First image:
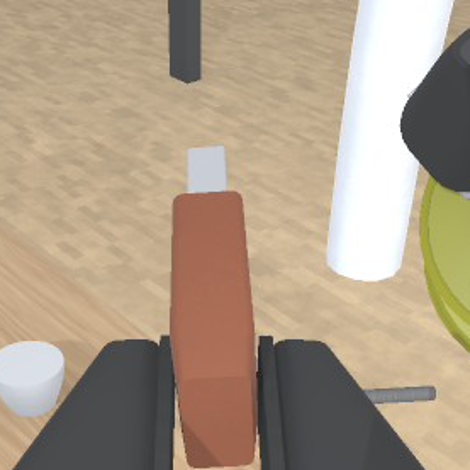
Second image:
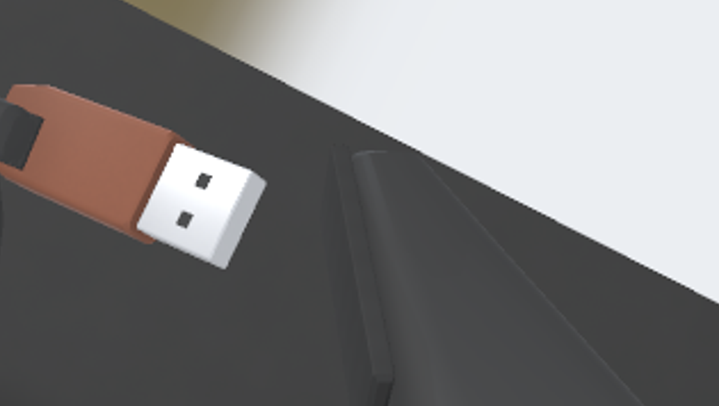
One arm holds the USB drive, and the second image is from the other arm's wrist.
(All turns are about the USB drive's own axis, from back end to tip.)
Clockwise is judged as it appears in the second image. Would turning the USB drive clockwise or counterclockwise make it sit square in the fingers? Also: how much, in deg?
4 deg counterclockwise

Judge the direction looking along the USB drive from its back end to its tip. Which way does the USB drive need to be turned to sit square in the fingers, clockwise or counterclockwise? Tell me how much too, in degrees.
4 deg clockwise

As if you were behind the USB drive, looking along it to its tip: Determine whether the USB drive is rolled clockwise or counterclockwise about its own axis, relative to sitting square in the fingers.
counterclockwise

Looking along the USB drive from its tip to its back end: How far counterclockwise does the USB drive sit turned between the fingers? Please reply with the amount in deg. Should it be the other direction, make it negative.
-4
